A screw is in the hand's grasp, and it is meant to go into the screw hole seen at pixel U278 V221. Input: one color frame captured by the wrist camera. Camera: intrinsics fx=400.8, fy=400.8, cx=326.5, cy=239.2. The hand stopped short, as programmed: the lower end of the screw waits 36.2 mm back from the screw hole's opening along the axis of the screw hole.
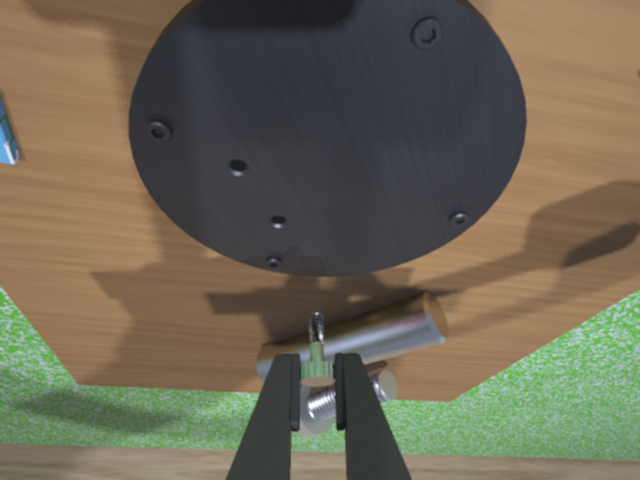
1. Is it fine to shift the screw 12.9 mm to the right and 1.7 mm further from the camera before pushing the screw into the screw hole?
Not yet. That move goes the wrong way. Tilt the screw's rear end 2° nearer to the camera, pivoting on its tip. Move the screw 12.9 mm to the left and 1.7 mm further from the camera. Then push it straight in.
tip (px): [316, 315]
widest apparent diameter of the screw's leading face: 14 px
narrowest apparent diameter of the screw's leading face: 6 px
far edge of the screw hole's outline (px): [278, 226]
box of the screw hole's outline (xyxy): [271, 217, 285, 226]
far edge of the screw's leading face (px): [315, 318]
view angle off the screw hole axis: 50°
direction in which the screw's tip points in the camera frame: [-0.04, -0.82, 0.57]
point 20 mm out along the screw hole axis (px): [274, 270]
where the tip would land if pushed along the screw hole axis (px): [315, 219]
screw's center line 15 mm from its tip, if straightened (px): [316, 366]
